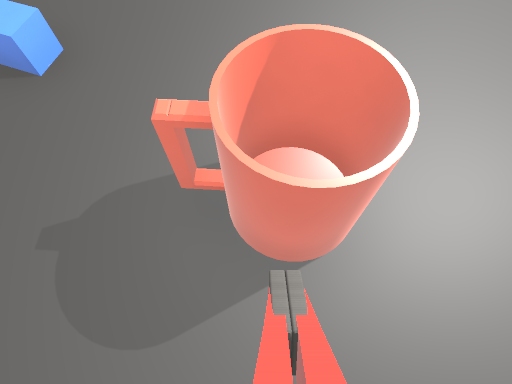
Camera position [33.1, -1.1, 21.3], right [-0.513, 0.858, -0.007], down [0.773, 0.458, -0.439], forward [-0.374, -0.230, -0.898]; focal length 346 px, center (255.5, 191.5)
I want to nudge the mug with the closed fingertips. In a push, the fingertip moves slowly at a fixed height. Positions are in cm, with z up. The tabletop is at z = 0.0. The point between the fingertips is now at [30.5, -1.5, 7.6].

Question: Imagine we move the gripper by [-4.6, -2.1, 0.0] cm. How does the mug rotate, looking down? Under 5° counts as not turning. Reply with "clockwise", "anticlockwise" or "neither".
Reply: neither

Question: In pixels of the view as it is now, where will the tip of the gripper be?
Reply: [291, 175]

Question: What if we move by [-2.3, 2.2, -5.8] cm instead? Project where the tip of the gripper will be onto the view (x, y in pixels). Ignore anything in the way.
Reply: [332, 293]

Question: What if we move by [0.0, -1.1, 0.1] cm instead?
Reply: [259, 273]
